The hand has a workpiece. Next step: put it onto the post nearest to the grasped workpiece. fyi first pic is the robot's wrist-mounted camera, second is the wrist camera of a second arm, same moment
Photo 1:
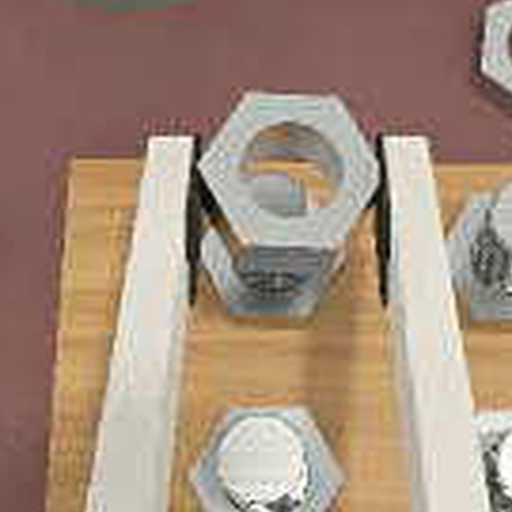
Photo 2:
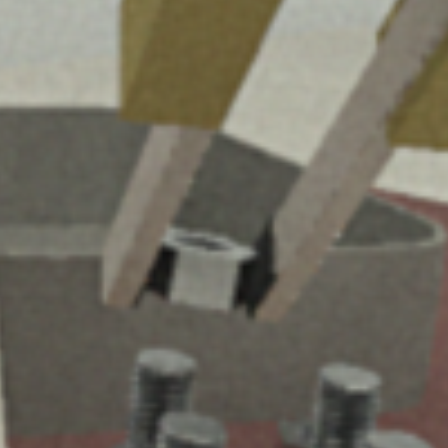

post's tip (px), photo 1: [267, 210]
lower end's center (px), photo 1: [284, 199]
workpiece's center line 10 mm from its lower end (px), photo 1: [291, 169]
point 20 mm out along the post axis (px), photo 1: [262, 164]
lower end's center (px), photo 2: [190, 294]
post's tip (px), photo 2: [166, 359]
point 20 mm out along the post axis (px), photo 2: [177, 260]
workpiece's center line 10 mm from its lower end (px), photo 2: [200, 244]
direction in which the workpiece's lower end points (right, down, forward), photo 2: [-0.17, 0.98, 0.09]
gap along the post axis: 14.2 mm
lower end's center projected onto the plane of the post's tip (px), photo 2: [181, 365]
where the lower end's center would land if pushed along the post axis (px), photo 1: [286, 230]
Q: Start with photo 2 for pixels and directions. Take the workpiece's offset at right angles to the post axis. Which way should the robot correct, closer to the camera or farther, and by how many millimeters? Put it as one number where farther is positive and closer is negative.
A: +2.2 mm
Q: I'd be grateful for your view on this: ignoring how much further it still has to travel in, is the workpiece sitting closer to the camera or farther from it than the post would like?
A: closer
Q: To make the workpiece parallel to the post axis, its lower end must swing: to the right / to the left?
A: right
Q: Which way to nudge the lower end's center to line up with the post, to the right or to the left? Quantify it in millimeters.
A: 3.1 mm left
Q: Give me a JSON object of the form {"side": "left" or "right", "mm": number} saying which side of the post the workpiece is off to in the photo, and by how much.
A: {"side": "right", "mm": 3.1}
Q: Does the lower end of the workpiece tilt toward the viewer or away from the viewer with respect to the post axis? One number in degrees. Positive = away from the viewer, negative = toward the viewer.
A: -5
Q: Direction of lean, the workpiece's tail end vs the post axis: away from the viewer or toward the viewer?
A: away
